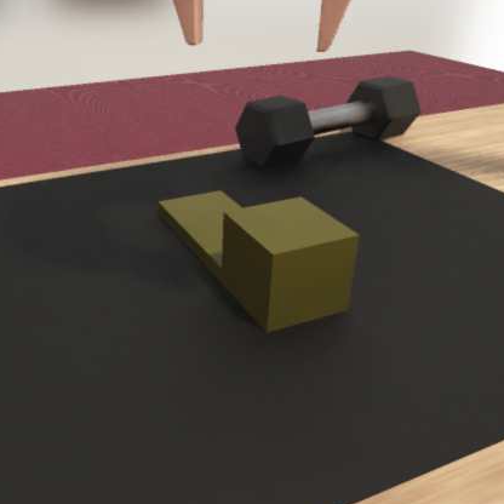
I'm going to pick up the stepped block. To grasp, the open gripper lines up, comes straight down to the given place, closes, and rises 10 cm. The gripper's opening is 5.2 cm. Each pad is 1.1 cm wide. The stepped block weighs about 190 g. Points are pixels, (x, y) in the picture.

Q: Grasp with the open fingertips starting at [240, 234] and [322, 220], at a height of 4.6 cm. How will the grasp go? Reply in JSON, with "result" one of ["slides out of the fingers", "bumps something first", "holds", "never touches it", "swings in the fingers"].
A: {"result": "bumps something first"}
